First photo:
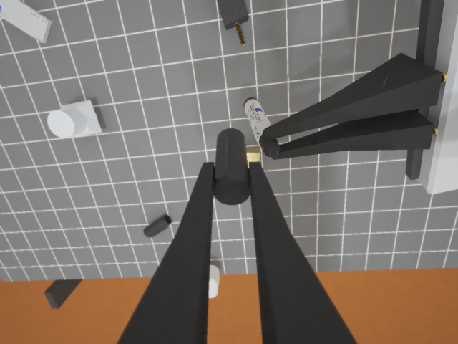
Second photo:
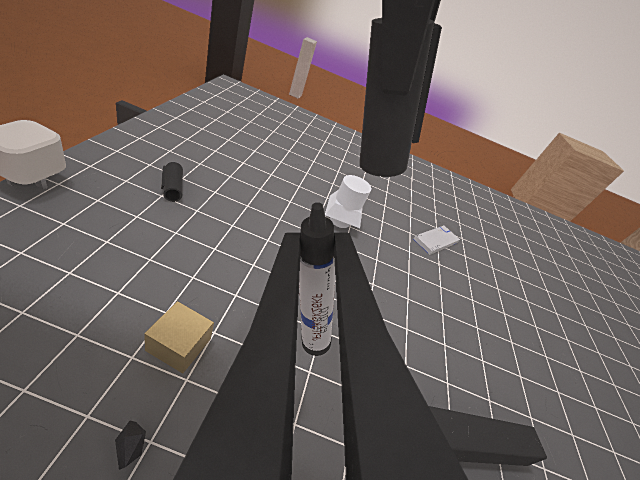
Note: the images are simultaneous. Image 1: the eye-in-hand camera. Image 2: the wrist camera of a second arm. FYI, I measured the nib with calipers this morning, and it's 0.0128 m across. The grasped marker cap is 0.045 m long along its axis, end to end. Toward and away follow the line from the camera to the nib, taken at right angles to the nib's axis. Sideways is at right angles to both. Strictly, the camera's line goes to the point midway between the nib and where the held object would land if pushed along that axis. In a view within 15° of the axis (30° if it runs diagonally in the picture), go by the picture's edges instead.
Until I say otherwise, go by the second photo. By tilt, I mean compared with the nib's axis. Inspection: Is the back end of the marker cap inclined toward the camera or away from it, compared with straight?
The back end is inclined 6° away from the camera.

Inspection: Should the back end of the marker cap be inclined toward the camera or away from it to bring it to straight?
The back end should be inclined 6° toward the camera.

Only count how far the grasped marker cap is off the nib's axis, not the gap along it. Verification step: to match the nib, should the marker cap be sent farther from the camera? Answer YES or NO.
NO

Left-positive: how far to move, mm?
21.2 mm

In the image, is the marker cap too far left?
No

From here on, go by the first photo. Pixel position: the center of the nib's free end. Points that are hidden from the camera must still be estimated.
[275, 157]

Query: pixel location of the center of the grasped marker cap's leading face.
[230, 140]

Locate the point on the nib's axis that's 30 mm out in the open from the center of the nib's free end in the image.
[288, 186]

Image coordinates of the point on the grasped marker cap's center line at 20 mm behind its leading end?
[231, 160]

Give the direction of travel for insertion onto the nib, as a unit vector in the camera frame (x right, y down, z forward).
[-0.08, -0.60, 0.80]

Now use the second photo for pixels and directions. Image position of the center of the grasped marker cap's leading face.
[382, 165]

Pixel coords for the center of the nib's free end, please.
[317, 206]

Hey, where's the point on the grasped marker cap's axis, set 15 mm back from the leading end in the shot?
[388, 126]

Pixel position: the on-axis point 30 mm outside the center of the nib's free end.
[318, 118]

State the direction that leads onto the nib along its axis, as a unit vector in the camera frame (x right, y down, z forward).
[0.00, 0.70, 0.72]

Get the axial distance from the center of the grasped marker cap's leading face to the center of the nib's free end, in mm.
1.0 mm

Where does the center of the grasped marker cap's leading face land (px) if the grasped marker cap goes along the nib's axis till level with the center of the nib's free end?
[382, 168]

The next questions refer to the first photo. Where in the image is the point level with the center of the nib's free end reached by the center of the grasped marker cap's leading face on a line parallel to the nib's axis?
[230, 139]

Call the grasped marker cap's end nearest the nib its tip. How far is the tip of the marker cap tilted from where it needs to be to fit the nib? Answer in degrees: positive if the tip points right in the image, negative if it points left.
+6°

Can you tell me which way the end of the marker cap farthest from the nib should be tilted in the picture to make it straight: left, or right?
Right

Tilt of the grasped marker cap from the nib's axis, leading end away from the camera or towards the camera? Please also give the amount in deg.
Towards, 1°
